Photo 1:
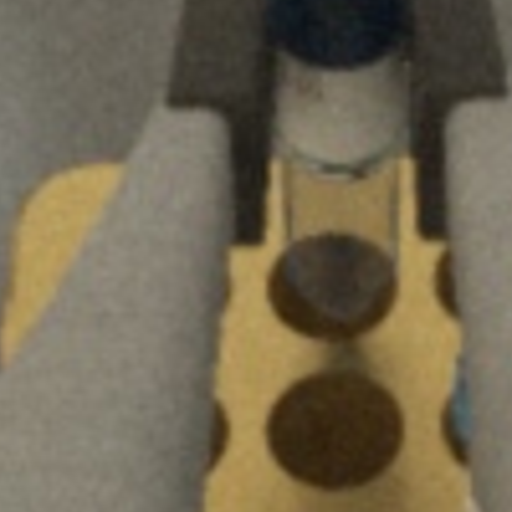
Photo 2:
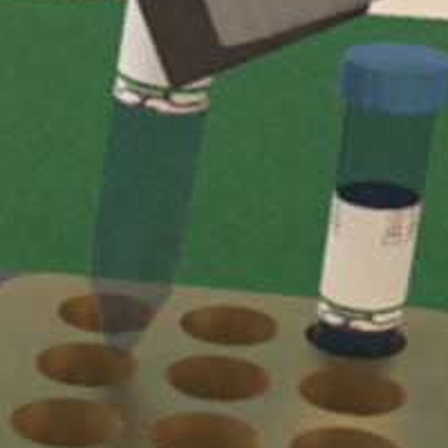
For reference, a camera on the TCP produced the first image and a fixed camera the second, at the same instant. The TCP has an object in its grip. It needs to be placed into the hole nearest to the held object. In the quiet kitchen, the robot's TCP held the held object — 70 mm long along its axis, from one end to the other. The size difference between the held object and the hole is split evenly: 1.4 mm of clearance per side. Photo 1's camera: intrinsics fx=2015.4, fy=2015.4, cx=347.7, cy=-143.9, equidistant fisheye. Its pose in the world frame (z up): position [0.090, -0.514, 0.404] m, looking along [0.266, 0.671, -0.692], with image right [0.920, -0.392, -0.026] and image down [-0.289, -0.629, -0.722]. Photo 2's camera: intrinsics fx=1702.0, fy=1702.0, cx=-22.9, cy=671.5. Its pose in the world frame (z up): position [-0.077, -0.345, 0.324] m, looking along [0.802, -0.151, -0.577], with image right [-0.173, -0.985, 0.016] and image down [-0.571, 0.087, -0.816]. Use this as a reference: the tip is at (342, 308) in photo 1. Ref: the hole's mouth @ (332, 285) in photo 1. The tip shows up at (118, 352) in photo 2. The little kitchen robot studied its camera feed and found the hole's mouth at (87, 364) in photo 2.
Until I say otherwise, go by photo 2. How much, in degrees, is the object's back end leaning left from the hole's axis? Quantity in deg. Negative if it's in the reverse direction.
-5.0

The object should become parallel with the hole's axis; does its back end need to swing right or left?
Left

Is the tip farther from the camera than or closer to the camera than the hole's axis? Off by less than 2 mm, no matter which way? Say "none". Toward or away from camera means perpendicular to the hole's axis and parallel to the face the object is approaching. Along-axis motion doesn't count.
none
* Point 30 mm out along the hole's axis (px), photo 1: (322, 111)
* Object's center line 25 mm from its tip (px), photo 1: (340, 184)
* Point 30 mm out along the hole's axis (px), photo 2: (100, 147)
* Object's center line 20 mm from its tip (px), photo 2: (142, 211)
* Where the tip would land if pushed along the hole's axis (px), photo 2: (118, 363)
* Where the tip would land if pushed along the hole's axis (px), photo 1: (343, 317)

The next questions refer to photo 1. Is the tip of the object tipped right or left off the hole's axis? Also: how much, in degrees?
1.0 degrees left

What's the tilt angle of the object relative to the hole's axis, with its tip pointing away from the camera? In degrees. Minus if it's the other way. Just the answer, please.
4.9

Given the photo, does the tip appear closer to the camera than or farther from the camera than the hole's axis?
Closer

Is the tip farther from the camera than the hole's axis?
No
